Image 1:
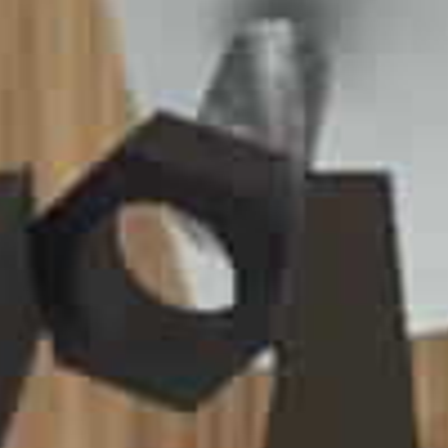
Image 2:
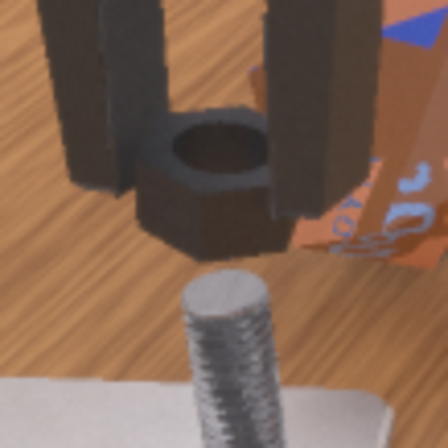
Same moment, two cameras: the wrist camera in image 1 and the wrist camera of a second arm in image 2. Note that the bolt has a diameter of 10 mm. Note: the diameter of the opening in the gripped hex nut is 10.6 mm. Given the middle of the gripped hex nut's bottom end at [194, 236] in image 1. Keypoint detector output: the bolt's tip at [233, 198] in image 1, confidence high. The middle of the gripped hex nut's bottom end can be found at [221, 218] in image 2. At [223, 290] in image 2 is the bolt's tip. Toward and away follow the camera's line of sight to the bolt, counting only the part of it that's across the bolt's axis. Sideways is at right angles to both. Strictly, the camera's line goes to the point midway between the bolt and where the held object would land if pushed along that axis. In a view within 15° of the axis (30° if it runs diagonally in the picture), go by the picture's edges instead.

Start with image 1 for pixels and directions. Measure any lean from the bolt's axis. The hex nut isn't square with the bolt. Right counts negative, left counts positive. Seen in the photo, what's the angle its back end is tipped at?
9°
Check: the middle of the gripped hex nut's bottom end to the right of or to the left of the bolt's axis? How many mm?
1.7 mm left
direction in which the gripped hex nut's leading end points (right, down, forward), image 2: [-0.06, 0.76, 0.65]
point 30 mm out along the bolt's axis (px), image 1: [170, 380]
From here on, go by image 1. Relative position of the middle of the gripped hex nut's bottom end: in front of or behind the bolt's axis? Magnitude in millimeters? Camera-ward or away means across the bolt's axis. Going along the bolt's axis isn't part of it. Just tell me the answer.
0.3 mm in front
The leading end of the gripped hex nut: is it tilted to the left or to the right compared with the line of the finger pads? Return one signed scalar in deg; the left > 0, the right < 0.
-10
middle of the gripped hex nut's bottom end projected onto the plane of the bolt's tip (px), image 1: [213, 187]
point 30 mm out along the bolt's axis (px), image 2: [187, 28]
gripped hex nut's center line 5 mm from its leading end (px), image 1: [170, 263]
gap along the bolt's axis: 9.5 mm
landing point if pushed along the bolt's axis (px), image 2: [232, 296]
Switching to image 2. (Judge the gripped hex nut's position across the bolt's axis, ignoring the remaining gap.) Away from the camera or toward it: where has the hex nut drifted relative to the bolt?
Toward it
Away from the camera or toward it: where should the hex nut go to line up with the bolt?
Away from it
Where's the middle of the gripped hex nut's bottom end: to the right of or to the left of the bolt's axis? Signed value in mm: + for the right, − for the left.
+0.8
